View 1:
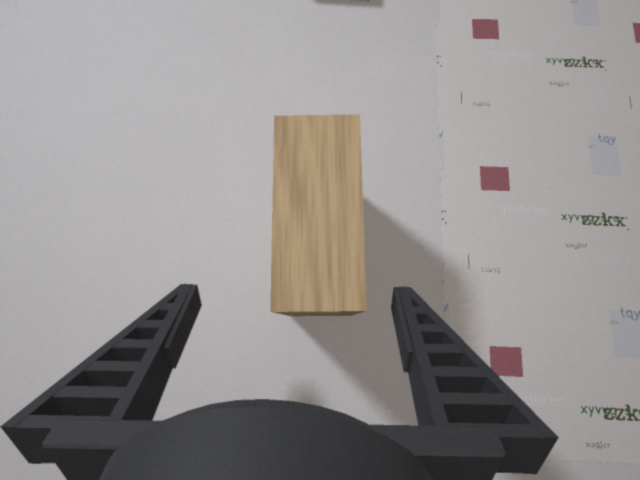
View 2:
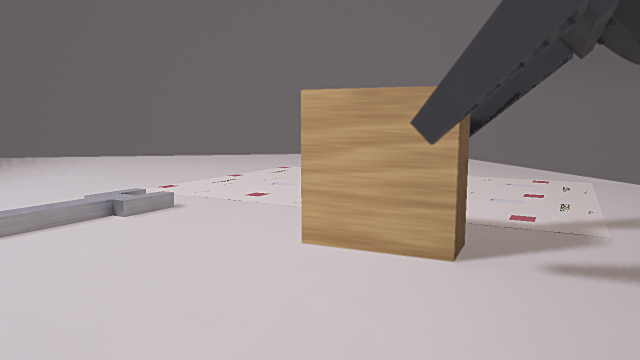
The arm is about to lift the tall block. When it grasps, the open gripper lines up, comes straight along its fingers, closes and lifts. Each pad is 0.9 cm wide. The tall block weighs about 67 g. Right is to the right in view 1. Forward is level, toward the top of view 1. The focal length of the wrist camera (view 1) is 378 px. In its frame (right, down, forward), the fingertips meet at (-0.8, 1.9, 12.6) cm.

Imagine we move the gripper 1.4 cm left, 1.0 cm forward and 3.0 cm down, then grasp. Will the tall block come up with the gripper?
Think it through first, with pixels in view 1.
Open fingertips: (190, 276) and (343, 278)
Their height above the table: 1.8 cm
Way in: a finger hits the tall block at (351, 313).
Answer: No.
